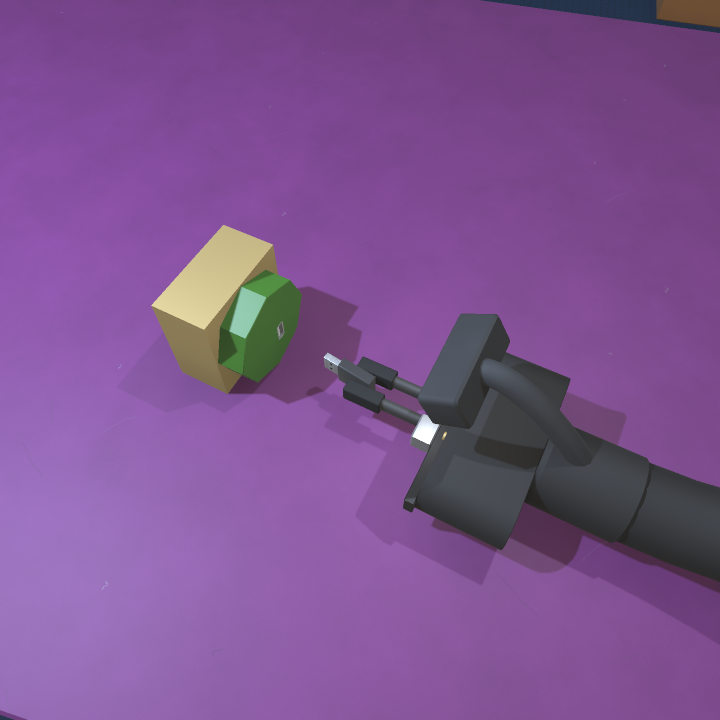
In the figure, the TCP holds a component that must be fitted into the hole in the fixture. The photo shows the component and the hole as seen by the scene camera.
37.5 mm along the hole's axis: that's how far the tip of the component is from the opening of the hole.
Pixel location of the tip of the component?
(326, 359)
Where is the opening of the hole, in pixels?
(280, 330)
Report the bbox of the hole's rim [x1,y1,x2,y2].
[277, 322, 283, 339]
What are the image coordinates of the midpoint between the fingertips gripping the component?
(353, 376)
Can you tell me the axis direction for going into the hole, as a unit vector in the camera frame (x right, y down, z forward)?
[-0.89, -0.39, 0.25]
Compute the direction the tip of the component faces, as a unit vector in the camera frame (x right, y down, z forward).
[-0.82, -0.48, 0.32]
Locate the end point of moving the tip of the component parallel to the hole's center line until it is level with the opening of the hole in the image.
(276, 337)
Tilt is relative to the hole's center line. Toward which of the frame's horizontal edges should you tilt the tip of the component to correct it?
Toward the bottom edge
